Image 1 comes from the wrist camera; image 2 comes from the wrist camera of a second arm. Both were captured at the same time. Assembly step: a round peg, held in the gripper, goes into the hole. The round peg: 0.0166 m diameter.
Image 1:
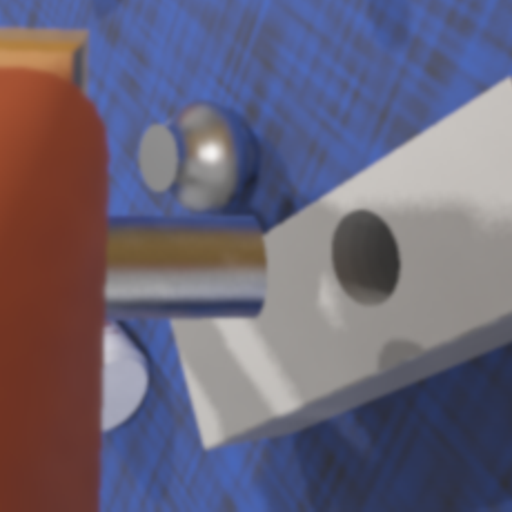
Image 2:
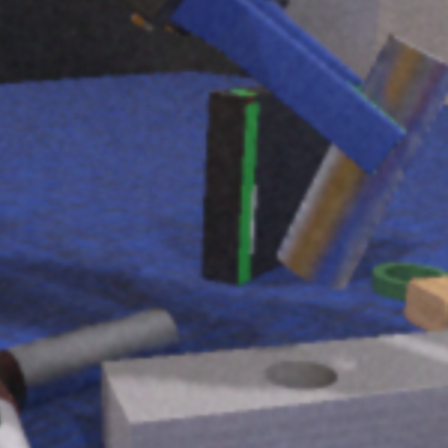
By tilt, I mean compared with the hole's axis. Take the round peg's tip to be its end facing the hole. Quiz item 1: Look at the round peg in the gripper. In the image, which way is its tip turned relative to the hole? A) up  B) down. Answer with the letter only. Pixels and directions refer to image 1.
B
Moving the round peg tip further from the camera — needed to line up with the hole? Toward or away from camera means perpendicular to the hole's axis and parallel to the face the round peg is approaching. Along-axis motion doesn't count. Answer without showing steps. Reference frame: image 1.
no
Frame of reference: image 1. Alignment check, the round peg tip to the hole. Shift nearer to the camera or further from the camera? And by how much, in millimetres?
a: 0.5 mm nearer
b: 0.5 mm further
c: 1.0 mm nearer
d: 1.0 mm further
c
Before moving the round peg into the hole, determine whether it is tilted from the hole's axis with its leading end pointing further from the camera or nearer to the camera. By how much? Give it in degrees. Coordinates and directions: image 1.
nearer, 22°
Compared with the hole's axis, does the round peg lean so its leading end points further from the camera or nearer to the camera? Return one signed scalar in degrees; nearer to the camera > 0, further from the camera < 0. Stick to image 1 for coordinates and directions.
22
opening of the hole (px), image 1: (364, 257)
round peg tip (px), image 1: (251, 266)
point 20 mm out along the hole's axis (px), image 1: (278, 265)
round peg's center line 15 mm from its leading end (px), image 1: (163, 267)
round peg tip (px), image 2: (311, 269)
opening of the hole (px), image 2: (300, 374)
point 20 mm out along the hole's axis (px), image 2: (305, 290)
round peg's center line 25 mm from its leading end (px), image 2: (363, 168)
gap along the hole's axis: 25.0 mm
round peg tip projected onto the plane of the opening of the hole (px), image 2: (304, 375)
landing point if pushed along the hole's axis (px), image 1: (360, 256)
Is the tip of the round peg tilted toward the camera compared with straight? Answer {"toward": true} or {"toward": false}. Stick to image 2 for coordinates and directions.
{"toward": false}
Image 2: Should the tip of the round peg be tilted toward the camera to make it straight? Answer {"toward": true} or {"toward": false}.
{"toward": true}
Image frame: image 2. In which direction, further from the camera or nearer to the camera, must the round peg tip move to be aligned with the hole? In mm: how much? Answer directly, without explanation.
further, 0.1 mm
